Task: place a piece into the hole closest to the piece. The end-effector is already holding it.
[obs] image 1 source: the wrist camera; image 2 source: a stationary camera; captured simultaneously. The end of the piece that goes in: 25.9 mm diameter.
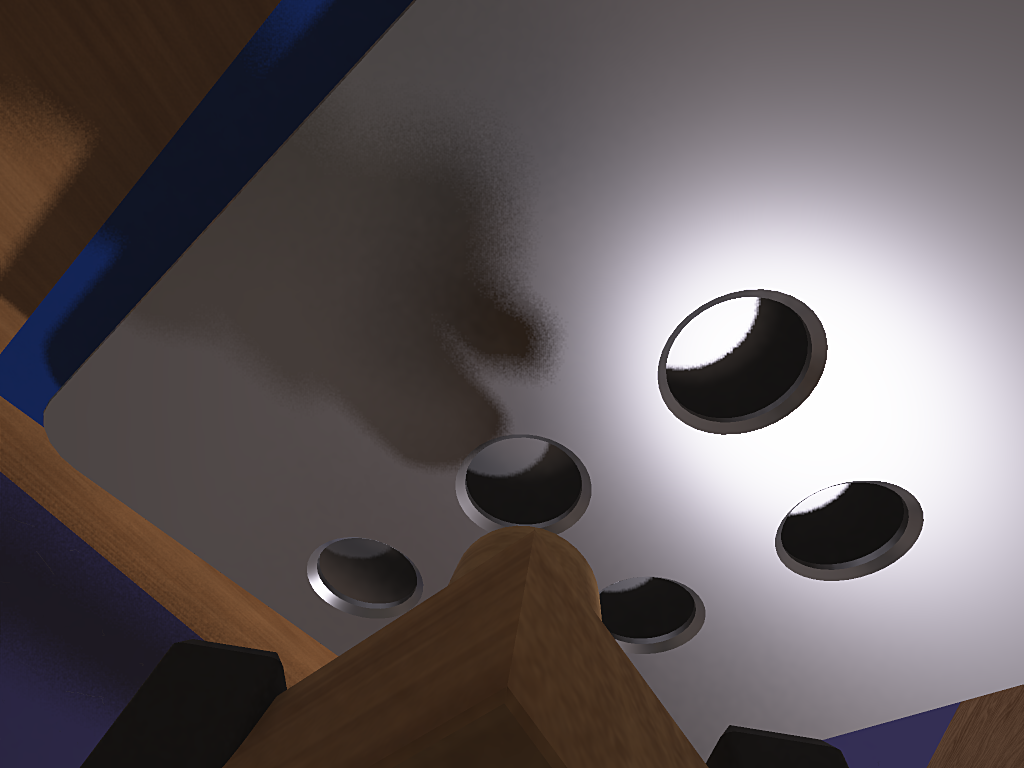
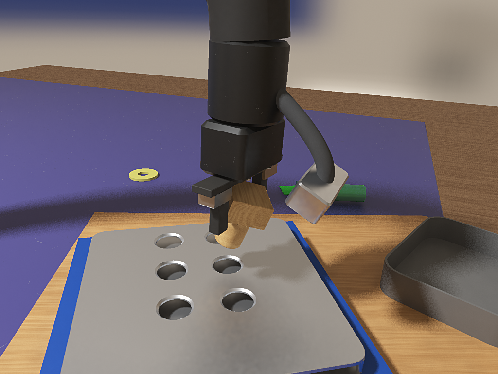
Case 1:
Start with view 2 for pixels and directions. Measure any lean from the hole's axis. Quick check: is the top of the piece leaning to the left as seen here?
No.
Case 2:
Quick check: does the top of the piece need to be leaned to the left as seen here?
Yes.
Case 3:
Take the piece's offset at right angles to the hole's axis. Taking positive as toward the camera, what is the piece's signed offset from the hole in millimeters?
+1 mm
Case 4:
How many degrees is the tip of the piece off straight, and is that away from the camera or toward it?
6°, away from the camera
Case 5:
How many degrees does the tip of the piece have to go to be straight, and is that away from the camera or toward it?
6°, toward the camera
